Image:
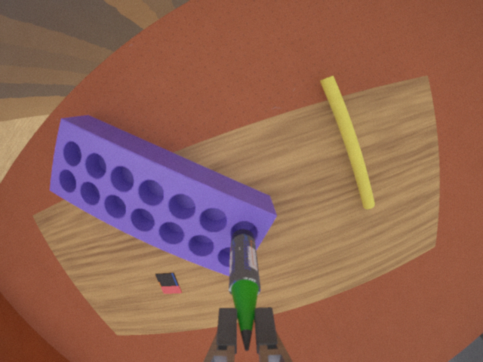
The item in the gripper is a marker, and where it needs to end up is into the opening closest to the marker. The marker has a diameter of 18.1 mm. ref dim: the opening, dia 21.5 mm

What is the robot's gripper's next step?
It's lined up and straight, so guide it straight in.
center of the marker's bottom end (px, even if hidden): x=242, y=238
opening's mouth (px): x=244, y=233
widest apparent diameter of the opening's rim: 27 px
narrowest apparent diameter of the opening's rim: 23 px
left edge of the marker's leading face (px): x=232, y=239
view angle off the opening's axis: 30 degrees
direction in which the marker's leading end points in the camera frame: [0.00, -0.30, 0.95]
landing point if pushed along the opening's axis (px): x=242, y=233
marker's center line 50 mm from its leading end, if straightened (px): x=244, y=282
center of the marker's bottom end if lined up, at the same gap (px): x=244, y=238
